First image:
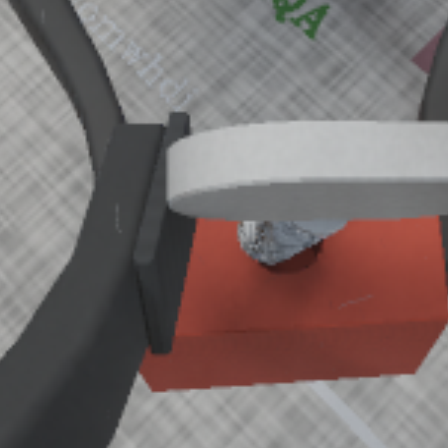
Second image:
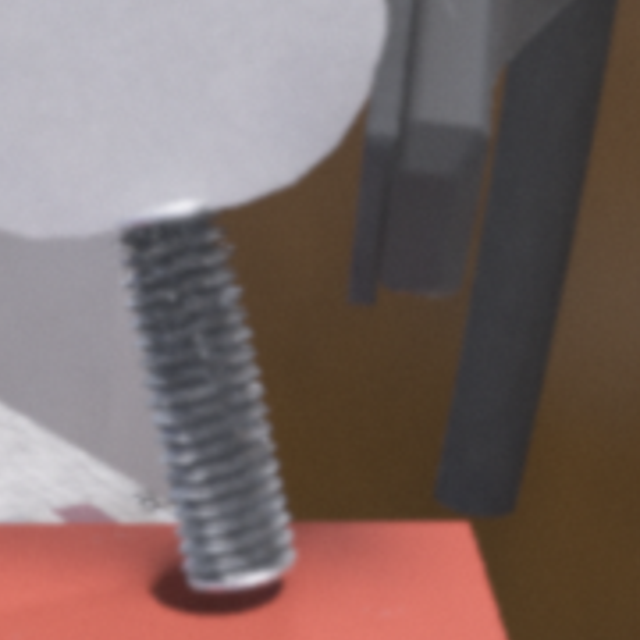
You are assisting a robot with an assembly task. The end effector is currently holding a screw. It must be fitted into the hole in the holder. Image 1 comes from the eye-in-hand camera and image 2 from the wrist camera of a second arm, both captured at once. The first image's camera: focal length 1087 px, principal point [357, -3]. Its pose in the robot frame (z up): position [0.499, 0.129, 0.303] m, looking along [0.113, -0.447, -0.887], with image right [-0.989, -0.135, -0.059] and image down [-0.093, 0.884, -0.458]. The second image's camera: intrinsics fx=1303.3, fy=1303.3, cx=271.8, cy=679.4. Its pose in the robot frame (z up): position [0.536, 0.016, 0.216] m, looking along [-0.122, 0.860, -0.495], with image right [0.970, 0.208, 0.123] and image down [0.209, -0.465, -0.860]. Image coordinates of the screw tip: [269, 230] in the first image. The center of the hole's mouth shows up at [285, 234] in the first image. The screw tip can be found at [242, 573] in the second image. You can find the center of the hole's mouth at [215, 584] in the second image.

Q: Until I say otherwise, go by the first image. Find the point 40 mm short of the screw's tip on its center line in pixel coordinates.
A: [360, 165]
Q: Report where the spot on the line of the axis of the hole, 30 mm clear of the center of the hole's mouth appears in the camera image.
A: [287, 145]
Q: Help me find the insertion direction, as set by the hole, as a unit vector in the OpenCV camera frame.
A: [-0.06, 0.48, 0.88]
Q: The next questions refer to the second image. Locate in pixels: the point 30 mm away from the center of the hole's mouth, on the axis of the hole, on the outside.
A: [204, 127]
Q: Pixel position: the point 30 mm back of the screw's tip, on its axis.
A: [143, 115]
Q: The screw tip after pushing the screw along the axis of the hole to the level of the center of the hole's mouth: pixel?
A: [242, 586]
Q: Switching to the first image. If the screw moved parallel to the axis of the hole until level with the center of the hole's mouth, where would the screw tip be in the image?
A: [269, 233]
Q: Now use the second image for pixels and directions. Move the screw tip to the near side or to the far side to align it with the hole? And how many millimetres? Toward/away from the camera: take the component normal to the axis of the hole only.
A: 0 mm
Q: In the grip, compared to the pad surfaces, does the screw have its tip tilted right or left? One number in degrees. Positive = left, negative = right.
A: -17
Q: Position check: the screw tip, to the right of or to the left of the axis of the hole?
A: right
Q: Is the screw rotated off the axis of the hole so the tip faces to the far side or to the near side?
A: near side
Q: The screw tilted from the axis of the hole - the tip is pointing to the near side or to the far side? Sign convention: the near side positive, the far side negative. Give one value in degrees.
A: 9
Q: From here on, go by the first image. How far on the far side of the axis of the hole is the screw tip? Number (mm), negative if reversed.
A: 0
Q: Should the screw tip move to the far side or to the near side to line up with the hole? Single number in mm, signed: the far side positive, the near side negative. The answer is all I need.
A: 0
